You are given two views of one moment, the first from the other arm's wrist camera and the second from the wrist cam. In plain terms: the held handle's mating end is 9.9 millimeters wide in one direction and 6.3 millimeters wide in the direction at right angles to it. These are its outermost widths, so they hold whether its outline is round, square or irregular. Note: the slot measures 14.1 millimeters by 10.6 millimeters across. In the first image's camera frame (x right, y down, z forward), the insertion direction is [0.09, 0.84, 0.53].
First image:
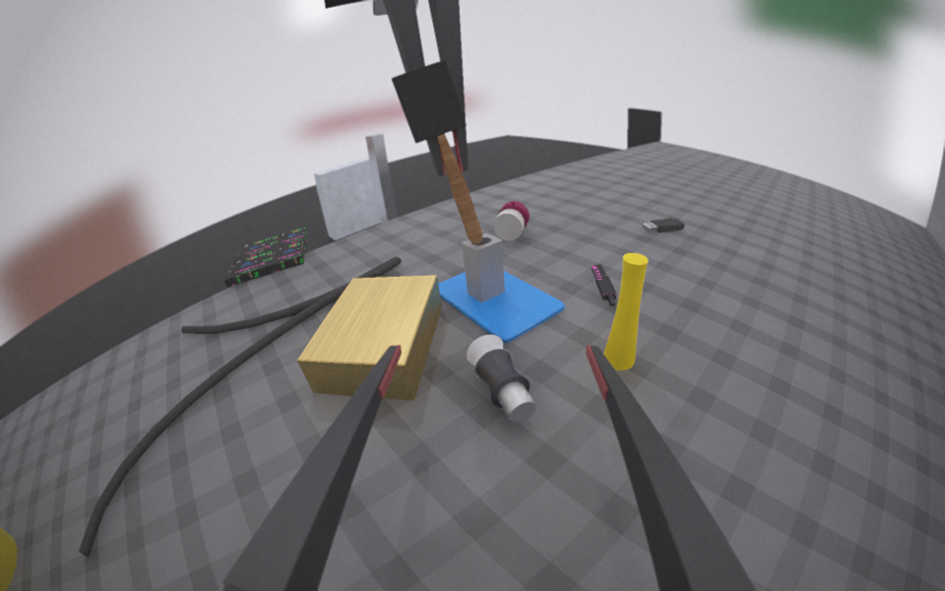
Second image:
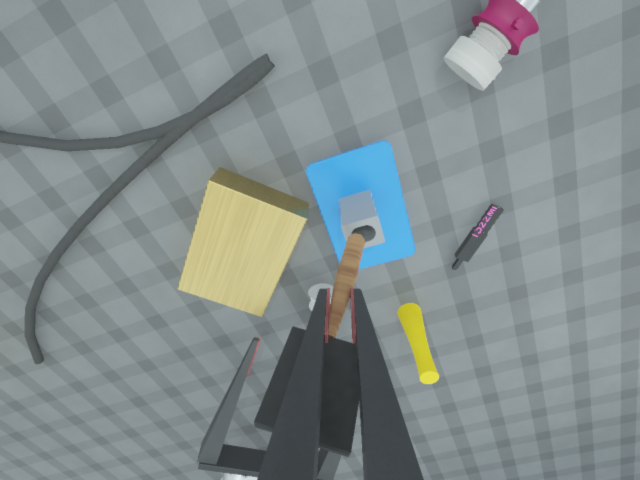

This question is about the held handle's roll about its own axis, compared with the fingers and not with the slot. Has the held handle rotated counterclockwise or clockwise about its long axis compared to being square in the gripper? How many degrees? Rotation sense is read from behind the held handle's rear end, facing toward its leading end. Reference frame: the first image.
Clockwise, 9°

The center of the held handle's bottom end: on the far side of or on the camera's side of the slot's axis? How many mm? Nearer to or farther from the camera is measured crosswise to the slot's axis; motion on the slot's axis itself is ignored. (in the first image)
Camera's side, 2.0 mm

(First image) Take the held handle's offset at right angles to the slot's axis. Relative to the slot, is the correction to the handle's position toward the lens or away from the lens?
Away from the lens

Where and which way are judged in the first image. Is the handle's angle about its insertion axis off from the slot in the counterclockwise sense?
No.

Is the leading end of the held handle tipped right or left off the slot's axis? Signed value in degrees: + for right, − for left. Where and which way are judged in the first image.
11

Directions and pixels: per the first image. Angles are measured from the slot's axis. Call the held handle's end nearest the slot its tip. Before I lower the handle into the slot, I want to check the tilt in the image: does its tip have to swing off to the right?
No

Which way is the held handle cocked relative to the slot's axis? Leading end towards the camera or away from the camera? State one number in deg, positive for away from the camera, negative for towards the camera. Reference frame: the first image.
7

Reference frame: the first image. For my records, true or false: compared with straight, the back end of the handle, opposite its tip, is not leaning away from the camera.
True
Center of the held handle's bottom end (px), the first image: (477, 241)
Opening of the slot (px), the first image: (481, 241)
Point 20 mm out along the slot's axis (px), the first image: (479, 212)
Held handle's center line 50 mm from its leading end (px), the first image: (453, 172)
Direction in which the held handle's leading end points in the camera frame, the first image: [0.28, 0.73, 0.62]
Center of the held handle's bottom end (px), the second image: (357, 236)
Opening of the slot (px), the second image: (363, 234)
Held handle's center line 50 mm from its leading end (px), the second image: (340, 296)
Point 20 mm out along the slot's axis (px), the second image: (367, 253)
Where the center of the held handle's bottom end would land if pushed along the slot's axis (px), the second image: (357, 236)
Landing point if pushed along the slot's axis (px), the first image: (477, 243)
